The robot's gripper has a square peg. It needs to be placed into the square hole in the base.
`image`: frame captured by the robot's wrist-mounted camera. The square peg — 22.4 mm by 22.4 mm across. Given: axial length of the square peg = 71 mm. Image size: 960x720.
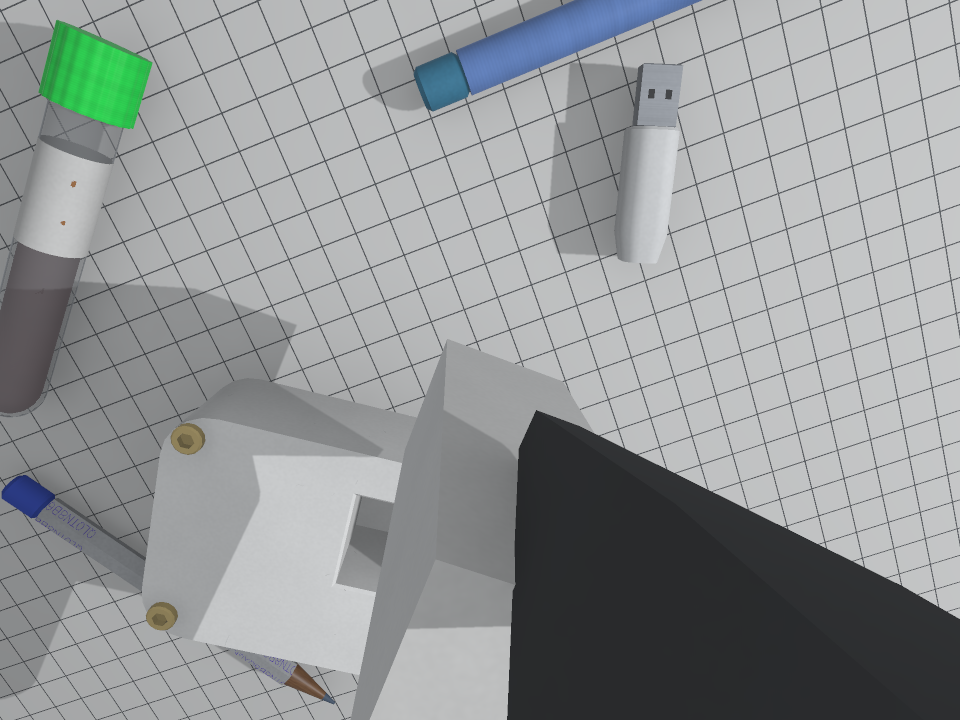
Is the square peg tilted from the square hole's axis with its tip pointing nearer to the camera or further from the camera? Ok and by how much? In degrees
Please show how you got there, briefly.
If it were straight, the square peg would be seen about 22° from end-on
It's seen about 19° from end-on
Its tail end leans 22 - 19 = 3° nearer to the camera, so its tip points further from the camera
So: Further, 3°

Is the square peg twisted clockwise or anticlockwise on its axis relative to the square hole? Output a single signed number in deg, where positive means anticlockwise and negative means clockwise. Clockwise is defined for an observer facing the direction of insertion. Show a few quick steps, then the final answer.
Across its tip, its midline runs from (425, 395) to (539, 435)
Matched to the square hole, that would run from (423, 401) to (541, 429)
So it's rolled about 6° clockwise
So: -6

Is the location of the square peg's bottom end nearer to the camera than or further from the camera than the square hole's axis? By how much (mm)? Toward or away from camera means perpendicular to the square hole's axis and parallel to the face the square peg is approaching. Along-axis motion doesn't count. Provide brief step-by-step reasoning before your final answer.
Tip at (483, 415), square hole at (396, 553)
Gap along the axis ≈ 13.5 mm
Pushed straight in, it lands at (482, 391)
Its miss has a component of 170.6 px nearer to the camera
Scale that way ≈ 4.28 px/mm
Offset = 170.6 / 4.28 = 39.9 mm
So: Nearer, 39.9 mm

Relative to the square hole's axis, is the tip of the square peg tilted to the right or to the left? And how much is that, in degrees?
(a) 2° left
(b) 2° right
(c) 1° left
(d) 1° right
a

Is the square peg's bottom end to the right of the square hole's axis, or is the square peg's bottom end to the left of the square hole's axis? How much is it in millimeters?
Right, 13.8 mm
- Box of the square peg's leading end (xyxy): [404, 338, 562, 488]
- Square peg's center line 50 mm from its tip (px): (504, 571)
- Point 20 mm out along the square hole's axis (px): (383, 614)
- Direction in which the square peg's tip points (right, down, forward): [-0.04, -0.24, 0.97]
